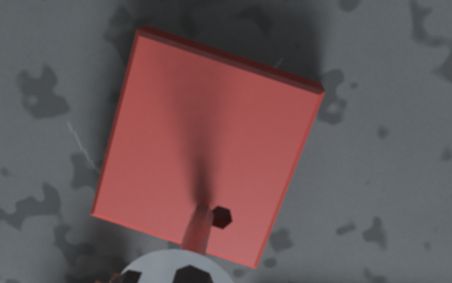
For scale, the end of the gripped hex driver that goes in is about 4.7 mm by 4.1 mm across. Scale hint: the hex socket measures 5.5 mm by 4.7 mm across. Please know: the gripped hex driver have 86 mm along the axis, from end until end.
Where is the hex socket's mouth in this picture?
(220, 217)
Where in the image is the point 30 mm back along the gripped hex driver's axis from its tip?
(186, 272)
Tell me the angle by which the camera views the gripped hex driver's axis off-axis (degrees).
20 deg
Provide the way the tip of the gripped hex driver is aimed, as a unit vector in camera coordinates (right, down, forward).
[0.13, -0.43, 0.90]
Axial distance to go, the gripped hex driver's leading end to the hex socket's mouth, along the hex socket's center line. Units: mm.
1.4 mm
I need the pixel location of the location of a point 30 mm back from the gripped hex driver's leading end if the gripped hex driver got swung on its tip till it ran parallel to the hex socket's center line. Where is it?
(186, 272)
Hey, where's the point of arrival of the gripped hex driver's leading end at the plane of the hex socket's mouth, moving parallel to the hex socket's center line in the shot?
(203, 212)
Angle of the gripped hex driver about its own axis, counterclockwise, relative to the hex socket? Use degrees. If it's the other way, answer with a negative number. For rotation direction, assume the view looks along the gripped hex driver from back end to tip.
17
